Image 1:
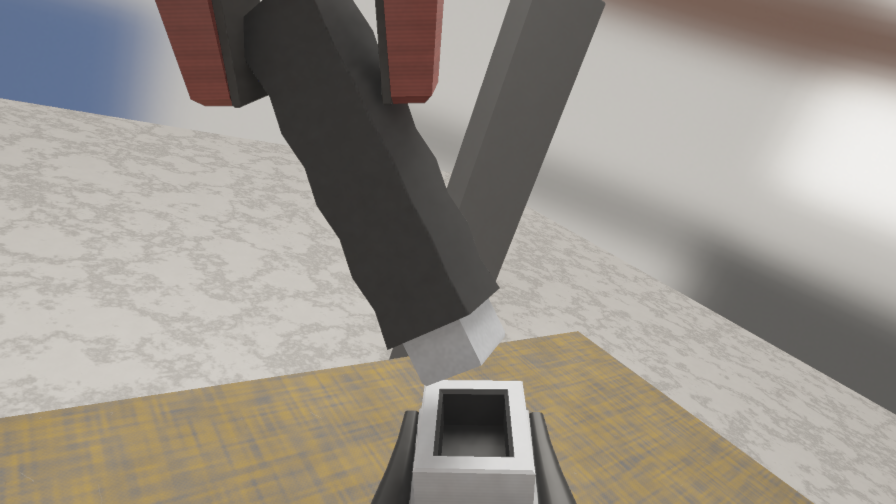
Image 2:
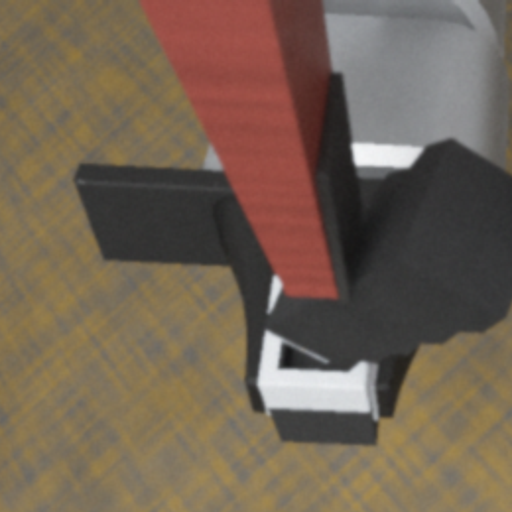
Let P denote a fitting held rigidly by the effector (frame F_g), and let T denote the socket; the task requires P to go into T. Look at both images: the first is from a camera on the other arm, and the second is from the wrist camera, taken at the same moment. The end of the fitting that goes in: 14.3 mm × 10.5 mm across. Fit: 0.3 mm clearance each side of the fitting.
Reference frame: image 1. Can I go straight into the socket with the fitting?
No. Swing the fitting's tail end 26.0° to the right and 22.3° nearer to the camera, pivoting on its tip. Twist it 15.1° anticlockwise, as seen from its tail end. Move the fitting 1 mm to the right and 2 mm nearer to the camera. Then guide it straight in.

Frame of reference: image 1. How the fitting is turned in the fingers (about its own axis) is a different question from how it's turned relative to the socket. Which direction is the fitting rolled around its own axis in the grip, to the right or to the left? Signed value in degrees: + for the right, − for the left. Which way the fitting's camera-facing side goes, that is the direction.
-20.3
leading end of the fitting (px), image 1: (467, 360)
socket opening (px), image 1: (473, 419)
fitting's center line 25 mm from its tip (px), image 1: (400, 222)
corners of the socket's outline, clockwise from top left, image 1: (442, 390), (504, 391), (509, 454), (437, 452)
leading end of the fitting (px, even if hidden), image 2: (313, 310)
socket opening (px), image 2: (318, 330)
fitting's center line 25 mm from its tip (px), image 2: (364, 285)
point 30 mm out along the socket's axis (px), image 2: (290, 224)
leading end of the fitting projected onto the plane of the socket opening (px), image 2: (322, 342)
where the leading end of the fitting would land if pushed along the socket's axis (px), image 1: (468, 410)

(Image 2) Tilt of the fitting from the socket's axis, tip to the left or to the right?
left

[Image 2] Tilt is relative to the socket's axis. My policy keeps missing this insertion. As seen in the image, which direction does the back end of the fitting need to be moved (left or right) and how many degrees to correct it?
Left, 18.1 degrees
